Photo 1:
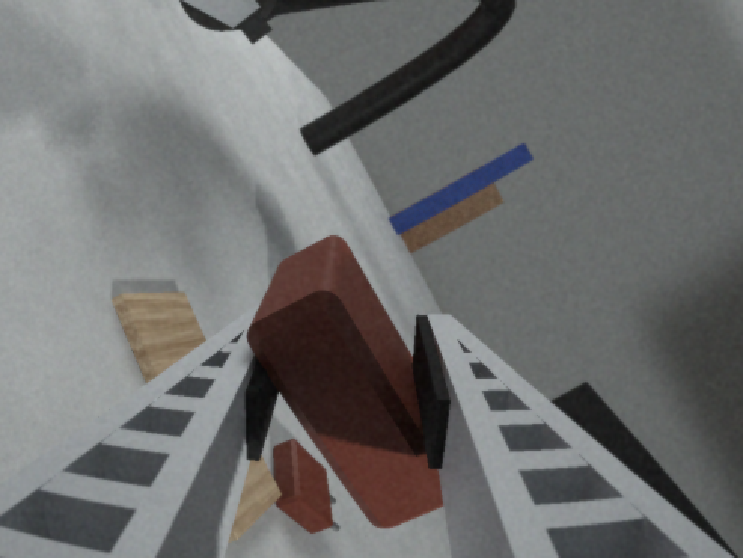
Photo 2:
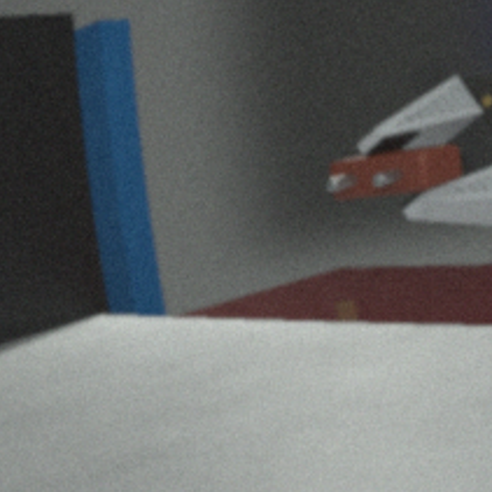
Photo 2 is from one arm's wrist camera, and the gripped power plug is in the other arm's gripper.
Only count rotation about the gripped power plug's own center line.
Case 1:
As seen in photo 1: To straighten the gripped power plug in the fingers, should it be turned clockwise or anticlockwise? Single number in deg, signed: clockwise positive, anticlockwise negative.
+31

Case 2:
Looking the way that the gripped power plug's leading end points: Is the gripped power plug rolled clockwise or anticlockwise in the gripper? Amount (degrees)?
anticlockwise, 31 degrees

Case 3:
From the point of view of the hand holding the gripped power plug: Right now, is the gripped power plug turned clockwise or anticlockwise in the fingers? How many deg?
anticlockwise, 31 degrees
